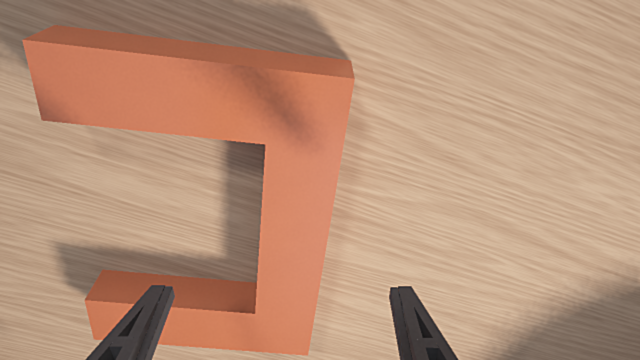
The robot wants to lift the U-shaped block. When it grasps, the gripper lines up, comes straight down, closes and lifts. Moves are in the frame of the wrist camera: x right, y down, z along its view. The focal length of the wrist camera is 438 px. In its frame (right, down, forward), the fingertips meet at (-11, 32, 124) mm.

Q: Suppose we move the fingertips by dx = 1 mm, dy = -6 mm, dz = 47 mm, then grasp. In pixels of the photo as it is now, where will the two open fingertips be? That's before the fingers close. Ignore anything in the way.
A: (217, 245) and (373, 246)

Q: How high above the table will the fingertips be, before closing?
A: 7 mm

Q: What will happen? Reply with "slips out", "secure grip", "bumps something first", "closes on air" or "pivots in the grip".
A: secure grip

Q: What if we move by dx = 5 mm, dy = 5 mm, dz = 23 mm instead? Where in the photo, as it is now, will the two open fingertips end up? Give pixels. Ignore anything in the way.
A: (210, 287) and (392, 288)
